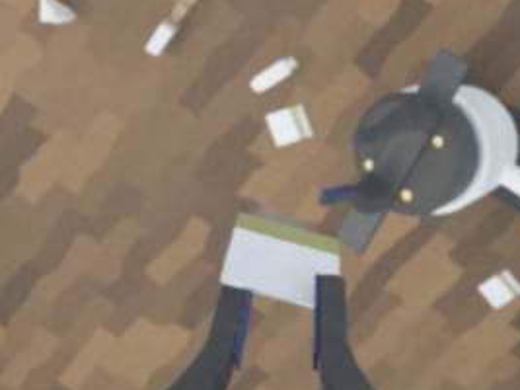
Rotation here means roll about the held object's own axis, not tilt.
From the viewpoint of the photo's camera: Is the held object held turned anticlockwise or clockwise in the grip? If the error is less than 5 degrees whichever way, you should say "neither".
Clockwise

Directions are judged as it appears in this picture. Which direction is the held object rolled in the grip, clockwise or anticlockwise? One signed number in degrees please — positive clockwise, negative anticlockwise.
18

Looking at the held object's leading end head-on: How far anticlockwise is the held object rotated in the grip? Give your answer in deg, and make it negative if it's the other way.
18

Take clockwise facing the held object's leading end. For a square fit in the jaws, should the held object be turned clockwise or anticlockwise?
Clockwise
